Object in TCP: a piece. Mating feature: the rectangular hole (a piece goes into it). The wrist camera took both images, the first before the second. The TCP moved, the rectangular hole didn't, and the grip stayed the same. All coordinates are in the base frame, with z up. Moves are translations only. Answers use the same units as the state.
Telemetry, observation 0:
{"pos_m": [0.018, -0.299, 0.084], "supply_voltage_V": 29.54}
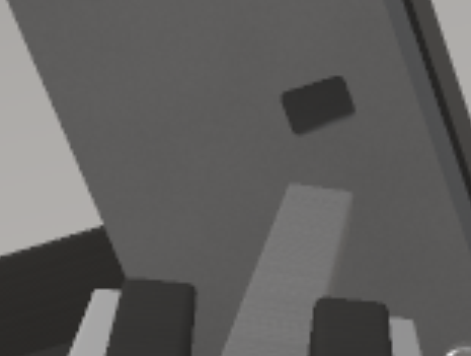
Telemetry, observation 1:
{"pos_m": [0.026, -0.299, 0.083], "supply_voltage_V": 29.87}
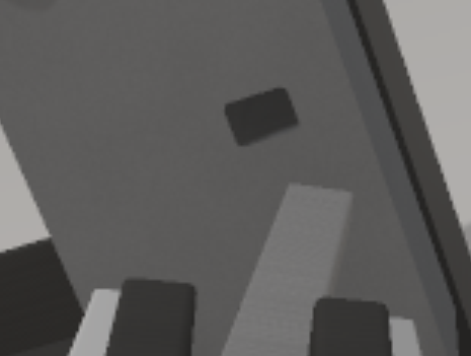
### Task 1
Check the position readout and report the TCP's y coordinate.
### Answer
-0.299
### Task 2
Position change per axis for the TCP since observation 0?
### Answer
[0.008, 0.000, -0.001]
